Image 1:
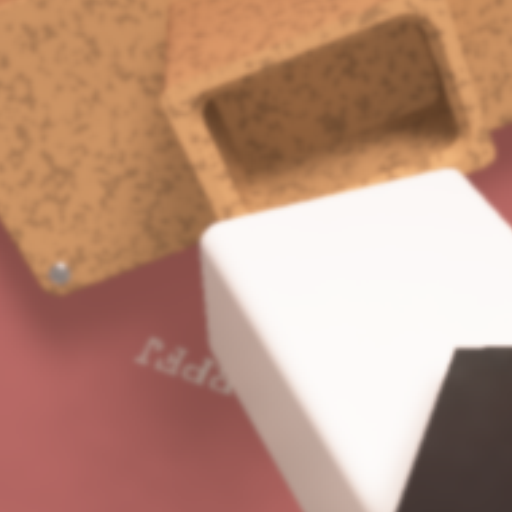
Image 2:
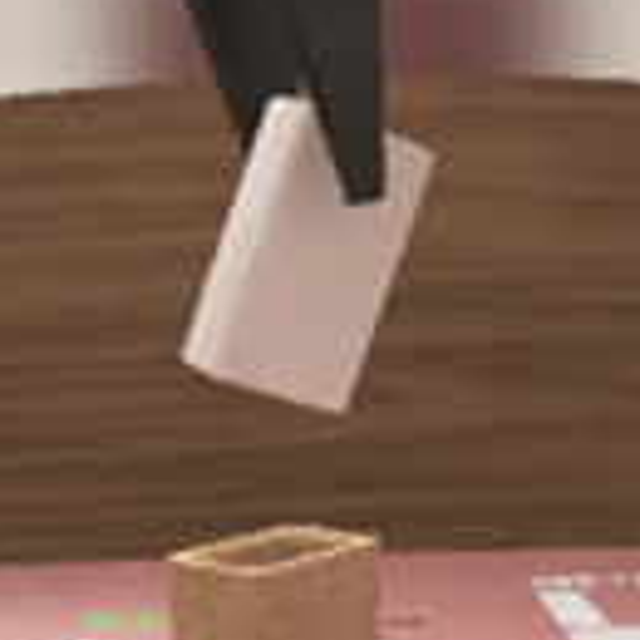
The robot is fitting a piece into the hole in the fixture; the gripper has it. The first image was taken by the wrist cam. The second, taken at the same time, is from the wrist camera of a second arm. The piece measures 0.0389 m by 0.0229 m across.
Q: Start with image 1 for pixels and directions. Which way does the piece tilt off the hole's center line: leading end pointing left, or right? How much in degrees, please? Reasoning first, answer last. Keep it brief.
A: Leading end at [334, 260]
20 mm back along its center line: [396, 345]
If it were straight, that would be at [348, 332]
The difference has a component of 44.8 px right
At about 7.73 px/mm, that's 44.8 / 7.73 = 5.8 mm
Its rear end leans asin(5.8 / 20) = 17° that way, so its leading end points left
Answer: Left, 17°
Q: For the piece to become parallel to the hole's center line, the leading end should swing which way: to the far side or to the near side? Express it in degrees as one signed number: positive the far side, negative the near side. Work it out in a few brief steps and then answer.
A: Leading end at [334, 260]
20 mm back along its center line: [396, 345]
If it were straight, that would be at [348, 332]
The difference has a component of 27.6 px to the far side
At about 6.62 px/mm, that's 27.6 / 6.62 = 4.2 mm
Its rear end leans asin(4.2 / 20) = 12° that way, so its leading end points to the near side
Answer: 12
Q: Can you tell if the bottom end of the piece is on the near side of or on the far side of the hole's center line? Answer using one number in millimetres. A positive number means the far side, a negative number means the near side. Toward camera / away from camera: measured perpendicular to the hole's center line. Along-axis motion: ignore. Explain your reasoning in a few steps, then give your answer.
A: Image 1: leading end at [334, 260], hole at [333, 128]
Image 2: leading end at [262, 387], hole at [275, 548]
Let g be the gap along the axis, d the offset away from image 1's camera, and s the offset to the right in image 1
s ≈ -4.0 mm
In image 1 it looks 17.7 mm out along the axis: 0.37 g + 0.93 d + 0.02 s = 17.7
In image 2 it looks 40.5 mm out along the axis: 0.98 g - 0.17 d + 0.13 s = 40.5
Solving: g = 42.3 mm, d = 2.3 mm
Answer: 2.3
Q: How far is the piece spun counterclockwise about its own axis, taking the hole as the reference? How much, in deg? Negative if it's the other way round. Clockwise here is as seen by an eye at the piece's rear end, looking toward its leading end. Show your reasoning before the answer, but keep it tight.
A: Across its leading end, its midline runs from [209, 293] to [451, 230]
Matched to the hole, that would run from [219, 325] to [447, 197]
So it's rolled about 19° clockwise
Answer: -19
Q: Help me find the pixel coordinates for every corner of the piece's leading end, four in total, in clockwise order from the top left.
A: [202, 228], [455, 168], [446, 288], [214, 352]
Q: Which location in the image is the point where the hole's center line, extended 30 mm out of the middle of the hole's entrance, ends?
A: [351, 203]
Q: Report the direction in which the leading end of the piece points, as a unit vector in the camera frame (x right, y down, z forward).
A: [-0.45, -0.64, 0.62]
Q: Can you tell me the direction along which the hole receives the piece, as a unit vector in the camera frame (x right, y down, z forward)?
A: [-0.15, -0.57, 0.81]
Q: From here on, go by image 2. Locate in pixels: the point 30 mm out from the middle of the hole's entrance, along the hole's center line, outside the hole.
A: [271, 433]
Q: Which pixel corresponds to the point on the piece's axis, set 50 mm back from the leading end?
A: [328, 200]
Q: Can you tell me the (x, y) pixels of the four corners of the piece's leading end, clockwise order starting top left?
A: [181, 360], [302, 395], [342, 415], [216, 378]
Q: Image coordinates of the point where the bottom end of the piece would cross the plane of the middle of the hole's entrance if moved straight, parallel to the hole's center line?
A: [268, 551]
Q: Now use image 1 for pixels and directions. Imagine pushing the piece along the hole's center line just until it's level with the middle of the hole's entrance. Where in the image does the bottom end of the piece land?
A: [313, 145]
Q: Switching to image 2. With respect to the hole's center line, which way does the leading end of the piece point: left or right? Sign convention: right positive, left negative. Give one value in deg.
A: -21
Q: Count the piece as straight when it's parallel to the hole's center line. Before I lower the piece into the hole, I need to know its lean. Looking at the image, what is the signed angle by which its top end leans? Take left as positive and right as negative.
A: -21°
